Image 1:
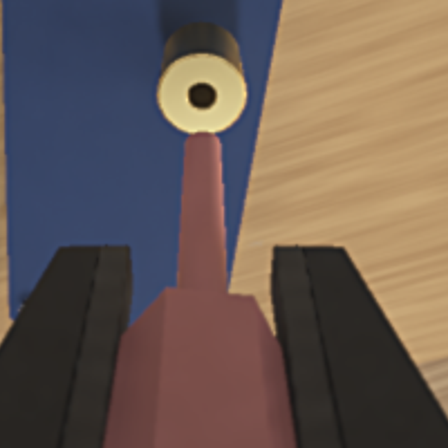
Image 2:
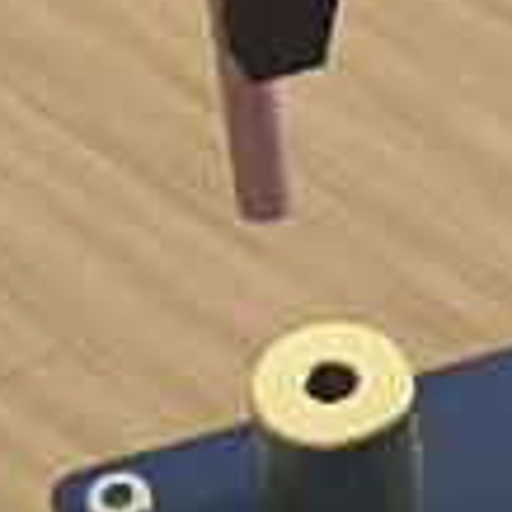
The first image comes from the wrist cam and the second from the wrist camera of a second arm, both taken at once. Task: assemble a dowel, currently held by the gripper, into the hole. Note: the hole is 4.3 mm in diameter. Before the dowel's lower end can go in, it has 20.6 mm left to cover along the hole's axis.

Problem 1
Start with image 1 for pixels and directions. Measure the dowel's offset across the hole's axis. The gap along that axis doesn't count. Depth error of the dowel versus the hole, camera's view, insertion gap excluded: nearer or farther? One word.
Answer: nearer
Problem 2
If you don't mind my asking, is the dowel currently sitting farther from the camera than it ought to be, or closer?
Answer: closer
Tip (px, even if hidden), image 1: (202, 144)
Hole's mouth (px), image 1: (201, 96)
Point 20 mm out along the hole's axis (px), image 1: (201, 166)
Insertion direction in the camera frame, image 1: [0.00, -0.44, 0.90]
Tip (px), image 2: (265, 209)
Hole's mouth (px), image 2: (330, 381)
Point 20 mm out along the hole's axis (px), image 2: (309, 201)
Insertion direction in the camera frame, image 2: [0.07, 0.76, 0.65]
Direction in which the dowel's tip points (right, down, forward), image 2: [0.07, 0.75, 0.66]
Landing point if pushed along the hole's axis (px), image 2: (290, 395)
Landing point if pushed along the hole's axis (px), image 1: (202, 75)
